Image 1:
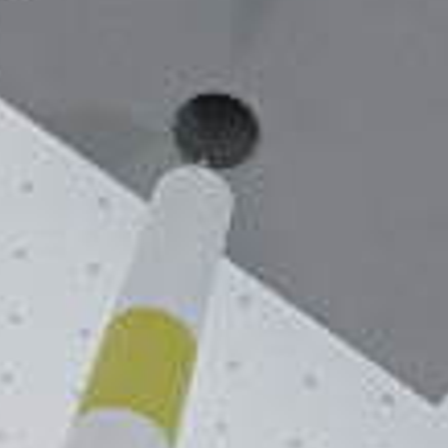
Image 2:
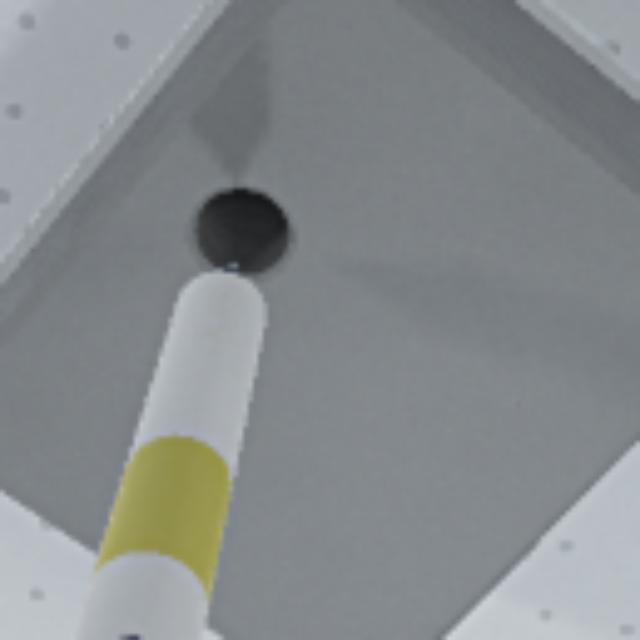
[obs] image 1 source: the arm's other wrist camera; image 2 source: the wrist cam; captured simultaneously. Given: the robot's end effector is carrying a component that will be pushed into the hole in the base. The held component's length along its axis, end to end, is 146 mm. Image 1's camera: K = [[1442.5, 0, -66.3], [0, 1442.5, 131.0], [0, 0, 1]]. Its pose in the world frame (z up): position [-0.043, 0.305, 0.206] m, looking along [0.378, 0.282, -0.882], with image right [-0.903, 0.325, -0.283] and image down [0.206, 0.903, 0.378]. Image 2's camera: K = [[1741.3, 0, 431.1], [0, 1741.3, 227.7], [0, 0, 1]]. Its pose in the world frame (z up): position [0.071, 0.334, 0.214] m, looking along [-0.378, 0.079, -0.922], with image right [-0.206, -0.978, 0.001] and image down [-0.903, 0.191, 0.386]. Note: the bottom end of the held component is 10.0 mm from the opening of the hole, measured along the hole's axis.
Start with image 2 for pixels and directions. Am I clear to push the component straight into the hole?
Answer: Yes. It's lined up and straight, so push it straight in.
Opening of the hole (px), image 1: (215, 134)
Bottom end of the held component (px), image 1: (204, 163)
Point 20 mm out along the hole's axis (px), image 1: (197, 195)
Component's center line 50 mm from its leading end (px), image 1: (144, 362)
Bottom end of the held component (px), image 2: (232, 267)
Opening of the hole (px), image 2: (241, 235)
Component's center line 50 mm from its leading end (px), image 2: (173, 498)
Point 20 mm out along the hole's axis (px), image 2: (223, 307)
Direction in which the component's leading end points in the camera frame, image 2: [0.00, -0.39, 0.92]
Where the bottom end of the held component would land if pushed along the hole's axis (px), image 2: (241, 233)
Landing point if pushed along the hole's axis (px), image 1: (212, 134)
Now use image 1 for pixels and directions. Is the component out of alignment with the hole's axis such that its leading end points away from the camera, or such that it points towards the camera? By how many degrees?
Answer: 0 degrees
